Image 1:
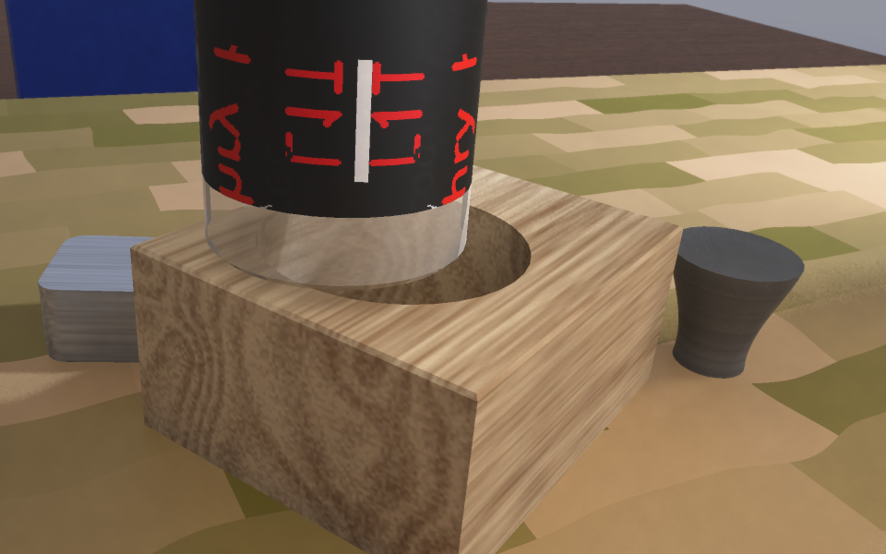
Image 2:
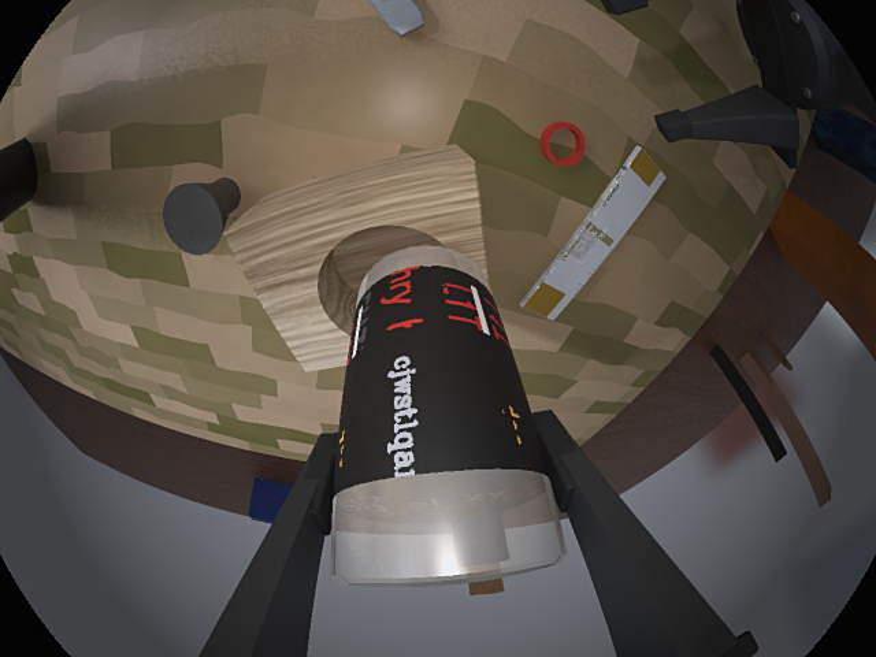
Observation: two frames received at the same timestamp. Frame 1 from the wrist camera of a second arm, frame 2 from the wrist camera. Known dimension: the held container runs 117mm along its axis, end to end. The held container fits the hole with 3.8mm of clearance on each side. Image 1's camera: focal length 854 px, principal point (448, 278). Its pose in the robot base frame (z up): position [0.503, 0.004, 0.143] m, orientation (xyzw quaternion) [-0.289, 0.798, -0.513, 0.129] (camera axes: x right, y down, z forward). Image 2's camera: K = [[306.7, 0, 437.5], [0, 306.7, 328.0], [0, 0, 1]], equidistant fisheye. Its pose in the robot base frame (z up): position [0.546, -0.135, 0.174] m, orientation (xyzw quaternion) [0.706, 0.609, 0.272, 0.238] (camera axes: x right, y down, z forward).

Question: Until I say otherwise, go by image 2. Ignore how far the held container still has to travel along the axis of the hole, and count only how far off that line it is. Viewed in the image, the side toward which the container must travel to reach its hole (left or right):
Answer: Left
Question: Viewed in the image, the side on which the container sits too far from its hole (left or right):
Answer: Right
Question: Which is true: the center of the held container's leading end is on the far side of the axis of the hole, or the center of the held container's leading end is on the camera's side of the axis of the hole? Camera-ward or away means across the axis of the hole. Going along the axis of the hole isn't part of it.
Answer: far side
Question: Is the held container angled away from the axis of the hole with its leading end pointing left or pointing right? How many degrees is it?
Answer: 0 deg
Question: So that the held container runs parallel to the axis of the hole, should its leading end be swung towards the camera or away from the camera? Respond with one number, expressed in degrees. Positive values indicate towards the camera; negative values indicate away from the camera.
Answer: -2
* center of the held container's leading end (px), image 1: (338, 238)
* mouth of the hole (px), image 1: (395, 239)
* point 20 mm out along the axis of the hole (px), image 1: (400, 166)
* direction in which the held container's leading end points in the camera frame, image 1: [-0.07, 0.91, 0.42]
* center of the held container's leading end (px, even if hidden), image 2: (424, 302)
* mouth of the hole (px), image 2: (390, 293)
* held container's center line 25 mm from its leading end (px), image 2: (427, 339)
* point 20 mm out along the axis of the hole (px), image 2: (388, 320)
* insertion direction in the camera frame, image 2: [-0.09, -0.67, 0.74]
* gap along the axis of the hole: 3 mm
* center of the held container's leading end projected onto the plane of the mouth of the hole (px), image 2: (424, 298)
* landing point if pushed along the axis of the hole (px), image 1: (337, 250)
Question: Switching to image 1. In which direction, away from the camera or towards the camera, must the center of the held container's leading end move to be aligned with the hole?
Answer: away
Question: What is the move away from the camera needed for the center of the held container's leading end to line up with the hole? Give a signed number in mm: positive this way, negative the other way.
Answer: 8
